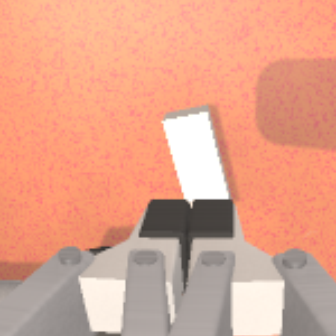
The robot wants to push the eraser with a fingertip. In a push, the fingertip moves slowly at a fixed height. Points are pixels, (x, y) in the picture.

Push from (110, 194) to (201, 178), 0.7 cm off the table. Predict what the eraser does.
It slides, and turns counterclockwise by about 35° (seen from above).
